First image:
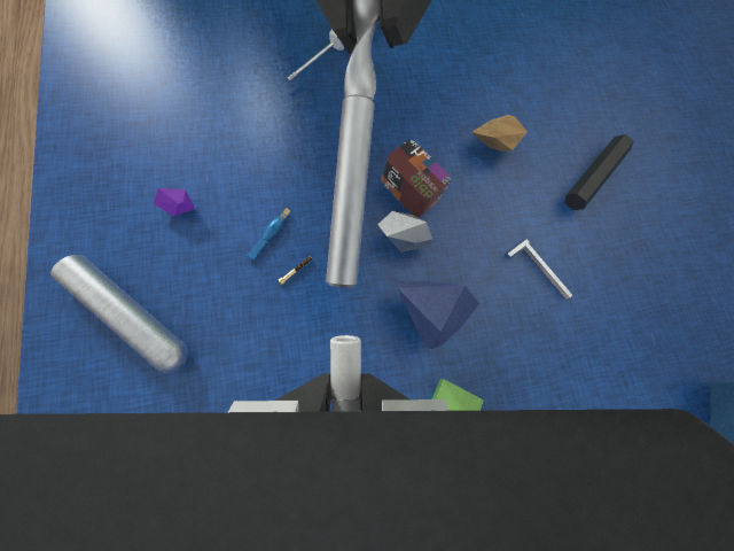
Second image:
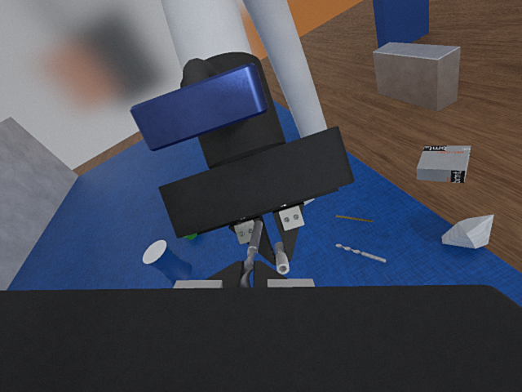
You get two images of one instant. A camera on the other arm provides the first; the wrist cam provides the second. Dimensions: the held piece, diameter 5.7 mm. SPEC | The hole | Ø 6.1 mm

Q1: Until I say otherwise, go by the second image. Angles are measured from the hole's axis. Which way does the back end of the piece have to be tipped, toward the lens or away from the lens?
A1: Toward the lens

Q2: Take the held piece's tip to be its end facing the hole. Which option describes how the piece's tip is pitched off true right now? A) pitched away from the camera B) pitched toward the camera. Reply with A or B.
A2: B

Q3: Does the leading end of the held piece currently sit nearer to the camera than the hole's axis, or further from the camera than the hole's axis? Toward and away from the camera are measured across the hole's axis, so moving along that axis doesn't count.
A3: nearer

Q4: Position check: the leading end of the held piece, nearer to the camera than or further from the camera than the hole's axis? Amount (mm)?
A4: nearer, 53.6 mm
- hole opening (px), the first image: (345, 338)
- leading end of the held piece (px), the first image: (341, 285)
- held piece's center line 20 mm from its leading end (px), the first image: (351, 175)
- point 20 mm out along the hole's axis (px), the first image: (344, 281)
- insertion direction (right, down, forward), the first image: [0.00, 1.00, 0.08]
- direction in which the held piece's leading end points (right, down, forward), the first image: [-0.10, 0.99, 0.07]
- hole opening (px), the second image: (283, 269)
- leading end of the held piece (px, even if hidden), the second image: (258, 223)
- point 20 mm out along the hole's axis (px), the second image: (285, 284)
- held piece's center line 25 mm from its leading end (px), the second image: (254, 243)
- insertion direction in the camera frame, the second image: [0.00, -0.31, 0.95]
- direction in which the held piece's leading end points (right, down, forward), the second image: [0.09, -0.35, 0.93]
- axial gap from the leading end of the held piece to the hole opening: 24.4 mm
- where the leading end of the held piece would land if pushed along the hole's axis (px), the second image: (258, 210)
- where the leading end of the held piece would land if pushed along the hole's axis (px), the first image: (342, 414)
